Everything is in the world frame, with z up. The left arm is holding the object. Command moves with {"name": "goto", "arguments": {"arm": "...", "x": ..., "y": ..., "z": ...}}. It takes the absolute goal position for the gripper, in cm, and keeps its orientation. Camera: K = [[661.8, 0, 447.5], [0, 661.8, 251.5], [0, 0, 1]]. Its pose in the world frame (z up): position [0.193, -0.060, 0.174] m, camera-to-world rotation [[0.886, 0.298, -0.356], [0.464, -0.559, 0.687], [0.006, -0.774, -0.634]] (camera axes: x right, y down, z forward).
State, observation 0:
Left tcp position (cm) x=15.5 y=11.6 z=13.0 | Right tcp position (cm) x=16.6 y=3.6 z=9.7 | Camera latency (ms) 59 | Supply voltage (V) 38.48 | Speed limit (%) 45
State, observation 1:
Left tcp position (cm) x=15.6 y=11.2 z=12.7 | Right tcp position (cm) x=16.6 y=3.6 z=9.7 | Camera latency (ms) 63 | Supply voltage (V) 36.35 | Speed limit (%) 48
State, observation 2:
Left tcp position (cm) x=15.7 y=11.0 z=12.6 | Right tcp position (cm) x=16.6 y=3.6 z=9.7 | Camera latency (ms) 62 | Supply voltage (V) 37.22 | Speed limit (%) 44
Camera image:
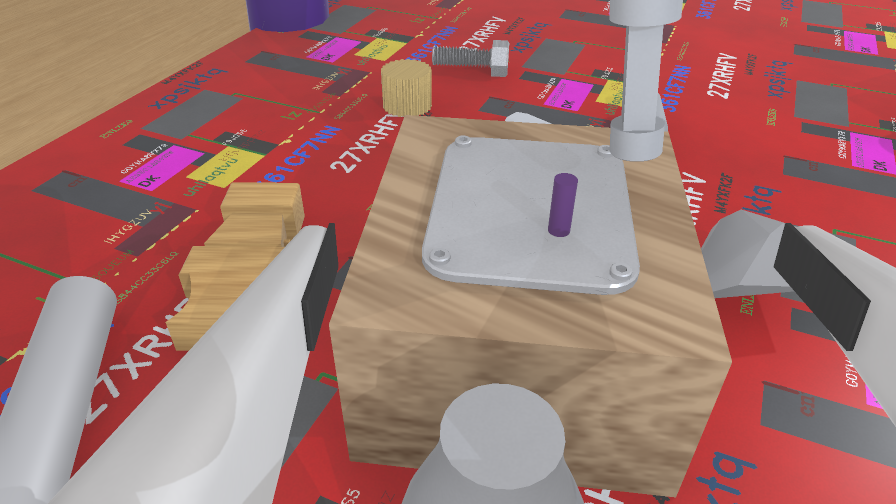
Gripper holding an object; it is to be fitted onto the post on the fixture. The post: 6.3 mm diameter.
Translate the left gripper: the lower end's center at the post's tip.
{"name": "goto", "arguments": {"arm": "left", "x": 14.4, "y": 8.9, "z": 12.5}}
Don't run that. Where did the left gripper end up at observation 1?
x=15.6 y=11.2 z=12.7
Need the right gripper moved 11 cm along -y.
{"name": "goto", "arguments": {"arm": "right", "x": 16.6, "y": -7.4, "z": 9.7}}
